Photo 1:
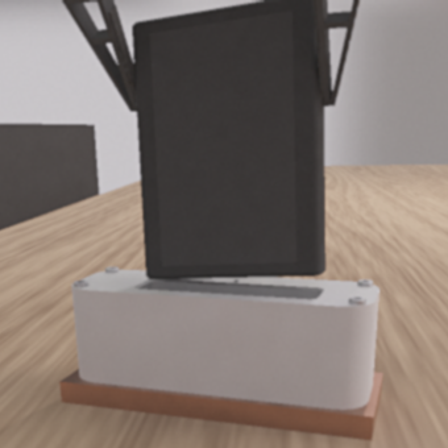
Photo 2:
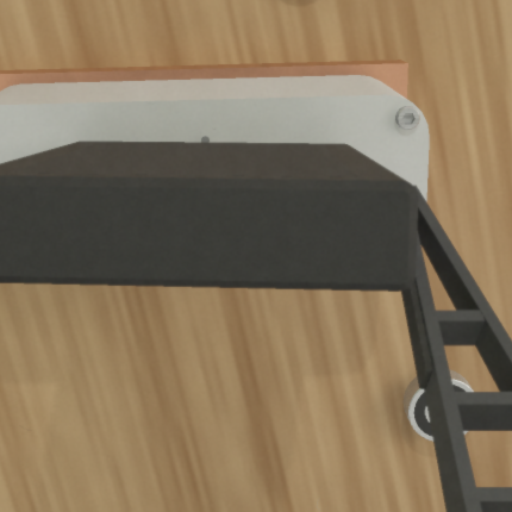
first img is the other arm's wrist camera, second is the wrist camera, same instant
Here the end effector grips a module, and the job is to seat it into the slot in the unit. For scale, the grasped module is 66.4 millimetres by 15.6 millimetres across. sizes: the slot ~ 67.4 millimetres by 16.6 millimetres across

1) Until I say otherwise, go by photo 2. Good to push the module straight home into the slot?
Not yet. Tilt the module's rear end 4° right and 8° down in the image, pivoting on its leading end. Move the module 1.1 mm left and 4.3 mm down in the image. Then guide it straight in.
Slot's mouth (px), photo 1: [227, 288]
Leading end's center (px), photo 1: [233, 276]
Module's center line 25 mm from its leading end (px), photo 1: [231, 207]
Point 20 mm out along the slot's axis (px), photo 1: [227, 233]
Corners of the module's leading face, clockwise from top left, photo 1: [148, 279], [162, 277], [322, 274], [316, 276]
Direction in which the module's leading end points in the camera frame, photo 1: [0.04, 0.98, 0.18]
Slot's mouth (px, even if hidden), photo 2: [206, 188]
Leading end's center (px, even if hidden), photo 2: [211, 174]
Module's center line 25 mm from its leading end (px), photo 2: [205, 185]
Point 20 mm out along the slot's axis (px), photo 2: [207, 211]
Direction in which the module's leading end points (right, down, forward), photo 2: [0.07, -0.12, 0.99]
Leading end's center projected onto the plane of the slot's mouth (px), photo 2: [210, 171]
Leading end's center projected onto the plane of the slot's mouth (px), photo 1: [233, 285]
